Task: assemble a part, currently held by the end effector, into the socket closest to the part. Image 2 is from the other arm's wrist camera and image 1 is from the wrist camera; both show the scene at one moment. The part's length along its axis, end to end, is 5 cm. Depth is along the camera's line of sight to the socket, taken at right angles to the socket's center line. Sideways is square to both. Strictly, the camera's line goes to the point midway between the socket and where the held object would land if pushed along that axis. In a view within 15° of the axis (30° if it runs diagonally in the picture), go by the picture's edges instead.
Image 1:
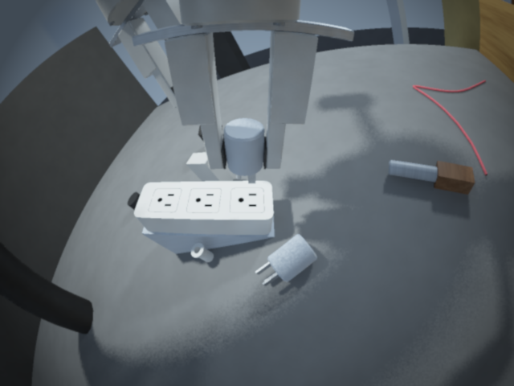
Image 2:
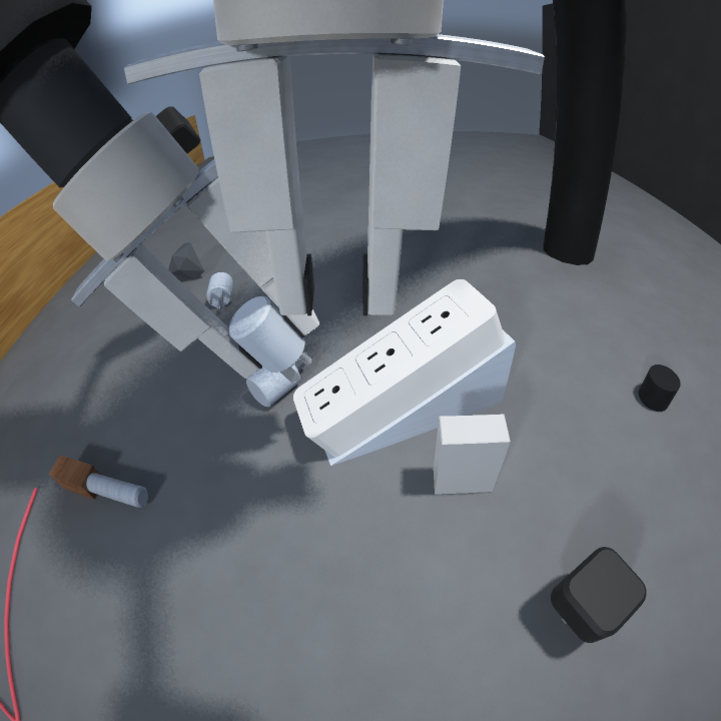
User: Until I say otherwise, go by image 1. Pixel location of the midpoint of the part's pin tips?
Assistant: (245, 177)
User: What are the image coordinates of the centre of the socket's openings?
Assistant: (247, 199)
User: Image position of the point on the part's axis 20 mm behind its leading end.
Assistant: (245, 159)
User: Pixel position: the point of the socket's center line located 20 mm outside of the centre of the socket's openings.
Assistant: (246, 186)
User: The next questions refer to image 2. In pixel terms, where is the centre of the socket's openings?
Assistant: (328, 394)
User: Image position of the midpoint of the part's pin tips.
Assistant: (301, 368)
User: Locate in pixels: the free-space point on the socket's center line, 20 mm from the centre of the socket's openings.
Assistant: (311, 378)
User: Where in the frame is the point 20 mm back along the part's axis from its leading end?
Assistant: (281, 348)
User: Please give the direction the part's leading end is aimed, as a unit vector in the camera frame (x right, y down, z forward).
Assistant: [0.46, 0.56, 0.69]
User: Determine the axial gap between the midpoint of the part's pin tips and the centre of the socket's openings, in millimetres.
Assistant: 31.3
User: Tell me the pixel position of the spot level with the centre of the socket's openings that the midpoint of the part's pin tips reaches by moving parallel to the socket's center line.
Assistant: (328, 394)
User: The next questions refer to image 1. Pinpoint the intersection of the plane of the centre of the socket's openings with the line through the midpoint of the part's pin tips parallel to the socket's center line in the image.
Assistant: (247, 199)
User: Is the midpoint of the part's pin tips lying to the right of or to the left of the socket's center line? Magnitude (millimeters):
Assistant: 0.1 mm right
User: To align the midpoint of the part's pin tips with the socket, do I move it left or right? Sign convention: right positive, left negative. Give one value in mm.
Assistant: -0.1
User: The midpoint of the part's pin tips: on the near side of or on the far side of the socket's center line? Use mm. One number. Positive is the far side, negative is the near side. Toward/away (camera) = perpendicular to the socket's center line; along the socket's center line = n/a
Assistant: +0.1
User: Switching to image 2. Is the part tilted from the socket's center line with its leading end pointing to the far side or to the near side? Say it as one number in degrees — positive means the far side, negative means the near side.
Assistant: 0
